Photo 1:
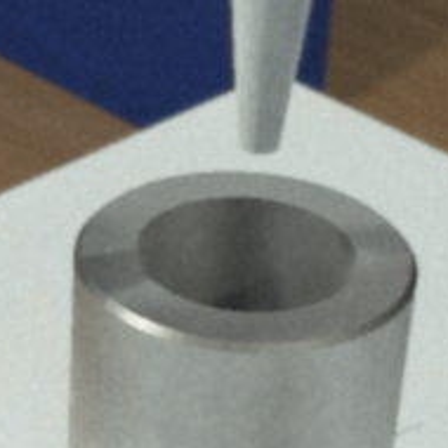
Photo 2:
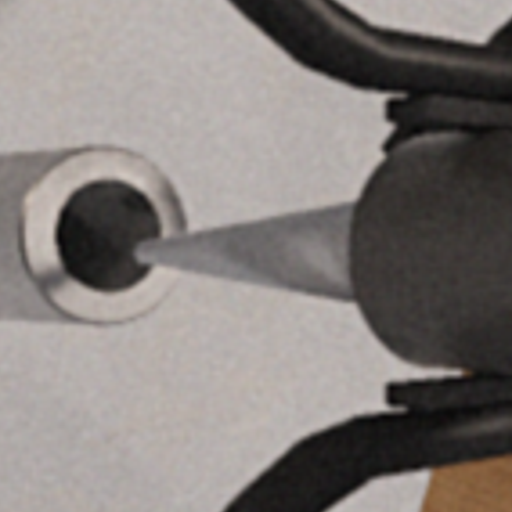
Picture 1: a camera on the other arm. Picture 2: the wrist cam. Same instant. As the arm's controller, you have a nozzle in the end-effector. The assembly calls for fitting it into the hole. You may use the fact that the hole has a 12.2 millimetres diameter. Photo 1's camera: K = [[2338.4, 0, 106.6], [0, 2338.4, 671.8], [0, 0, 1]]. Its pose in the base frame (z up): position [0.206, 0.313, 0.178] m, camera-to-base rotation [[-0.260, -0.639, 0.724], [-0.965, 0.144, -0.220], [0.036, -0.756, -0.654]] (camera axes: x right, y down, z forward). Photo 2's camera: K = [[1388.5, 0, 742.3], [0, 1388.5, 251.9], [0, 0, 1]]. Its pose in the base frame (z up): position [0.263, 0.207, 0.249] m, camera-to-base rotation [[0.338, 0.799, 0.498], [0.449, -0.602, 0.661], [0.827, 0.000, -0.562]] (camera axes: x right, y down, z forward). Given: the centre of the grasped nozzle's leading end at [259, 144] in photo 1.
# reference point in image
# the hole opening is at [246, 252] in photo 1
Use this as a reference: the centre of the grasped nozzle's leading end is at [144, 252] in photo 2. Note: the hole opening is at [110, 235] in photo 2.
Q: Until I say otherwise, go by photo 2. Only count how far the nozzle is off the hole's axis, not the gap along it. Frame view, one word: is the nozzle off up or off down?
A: down

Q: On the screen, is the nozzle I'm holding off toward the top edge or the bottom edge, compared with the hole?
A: bottom

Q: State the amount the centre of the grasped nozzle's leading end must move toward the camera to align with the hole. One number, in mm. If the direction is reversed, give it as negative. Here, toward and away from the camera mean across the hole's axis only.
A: 0
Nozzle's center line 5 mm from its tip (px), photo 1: [266, 58]
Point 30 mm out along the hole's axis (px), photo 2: [294, 233]
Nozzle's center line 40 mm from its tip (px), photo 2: [413, 252]
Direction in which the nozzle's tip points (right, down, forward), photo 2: [-0.83, 0.00, 0.56]
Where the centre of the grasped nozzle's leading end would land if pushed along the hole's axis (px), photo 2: [113, 252]
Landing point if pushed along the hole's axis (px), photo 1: [250, 236]
